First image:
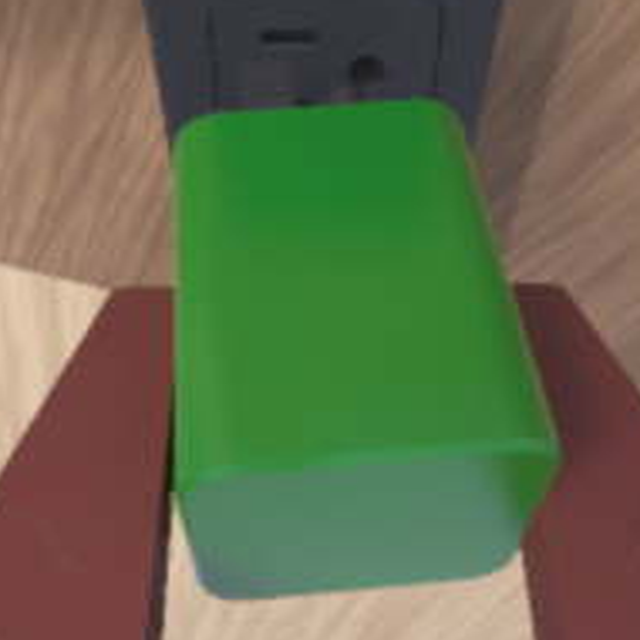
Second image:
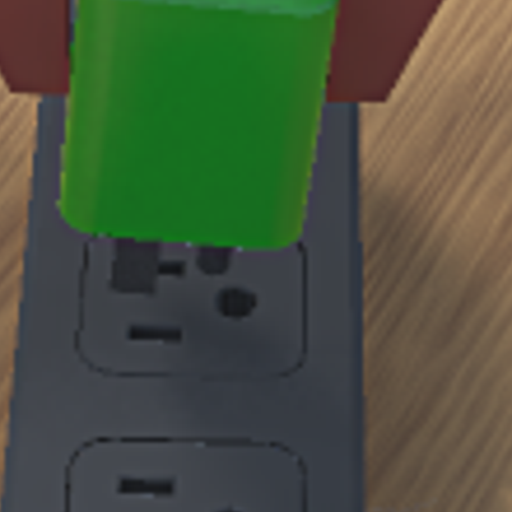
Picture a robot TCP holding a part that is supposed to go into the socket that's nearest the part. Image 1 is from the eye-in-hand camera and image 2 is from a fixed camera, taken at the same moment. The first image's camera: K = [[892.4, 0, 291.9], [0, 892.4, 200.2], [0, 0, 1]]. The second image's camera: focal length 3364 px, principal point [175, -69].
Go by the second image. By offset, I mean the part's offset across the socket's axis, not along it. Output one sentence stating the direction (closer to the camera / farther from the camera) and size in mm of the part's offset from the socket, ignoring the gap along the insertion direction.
The part is 1.2 mm farther from the camera.

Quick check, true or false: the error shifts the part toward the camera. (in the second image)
False

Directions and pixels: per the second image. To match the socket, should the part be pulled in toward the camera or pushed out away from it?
Pulled in

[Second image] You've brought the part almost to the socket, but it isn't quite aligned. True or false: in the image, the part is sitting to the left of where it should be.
True

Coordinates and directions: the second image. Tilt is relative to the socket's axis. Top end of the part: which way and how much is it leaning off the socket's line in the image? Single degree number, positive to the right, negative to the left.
5°
